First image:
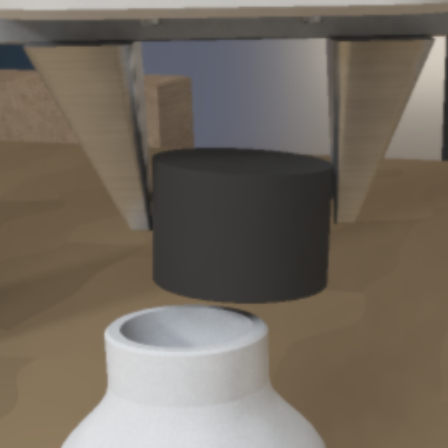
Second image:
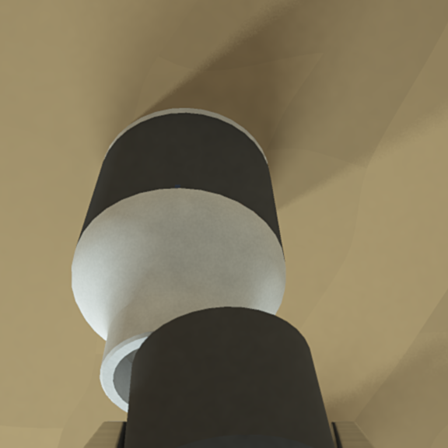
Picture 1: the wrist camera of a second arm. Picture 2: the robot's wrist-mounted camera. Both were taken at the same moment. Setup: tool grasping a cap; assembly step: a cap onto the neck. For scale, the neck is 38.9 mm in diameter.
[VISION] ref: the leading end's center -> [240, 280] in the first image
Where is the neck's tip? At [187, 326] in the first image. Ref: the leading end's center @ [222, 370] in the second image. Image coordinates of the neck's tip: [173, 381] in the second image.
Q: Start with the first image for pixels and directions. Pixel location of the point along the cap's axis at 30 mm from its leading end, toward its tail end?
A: [243, 160]
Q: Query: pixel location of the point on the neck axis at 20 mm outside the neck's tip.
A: [183, 245]
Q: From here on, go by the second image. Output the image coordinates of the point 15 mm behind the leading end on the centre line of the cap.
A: [227, 429]
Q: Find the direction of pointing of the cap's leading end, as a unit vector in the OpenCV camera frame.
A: [-0.08, -0.50, 0.86]
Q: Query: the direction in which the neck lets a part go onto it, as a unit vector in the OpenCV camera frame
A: [-0.03, -0.52, 0.86]
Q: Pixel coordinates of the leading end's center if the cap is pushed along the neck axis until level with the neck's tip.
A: [222, 345]
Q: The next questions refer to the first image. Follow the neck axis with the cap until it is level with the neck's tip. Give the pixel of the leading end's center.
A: [241, 309]
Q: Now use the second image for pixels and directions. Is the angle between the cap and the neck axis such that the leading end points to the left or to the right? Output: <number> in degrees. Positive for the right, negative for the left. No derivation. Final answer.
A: -2.7
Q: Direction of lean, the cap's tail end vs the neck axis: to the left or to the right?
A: right
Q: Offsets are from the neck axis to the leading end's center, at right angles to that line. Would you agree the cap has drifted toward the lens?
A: Yes
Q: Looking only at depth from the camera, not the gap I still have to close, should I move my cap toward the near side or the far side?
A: Toward the far side.
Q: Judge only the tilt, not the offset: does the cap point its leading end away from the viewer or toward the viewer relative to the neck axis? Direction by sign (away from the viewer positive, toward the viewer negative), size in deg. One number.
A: 1.1
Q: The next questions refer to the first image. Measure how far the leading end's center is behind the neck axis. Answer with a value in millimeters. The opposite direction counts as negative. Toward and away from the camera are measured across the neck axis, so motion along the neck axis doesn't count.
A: 13.5
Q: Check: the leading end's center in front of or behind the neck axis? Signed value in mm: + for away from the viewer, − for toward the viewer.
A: 13.5
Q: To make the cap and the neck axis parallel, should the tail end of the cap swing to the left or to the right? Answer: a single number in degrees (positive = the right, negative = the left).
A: -2.7
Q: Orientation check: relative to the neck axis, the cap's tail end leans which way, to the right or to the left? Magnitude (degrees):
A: right, 2.7°
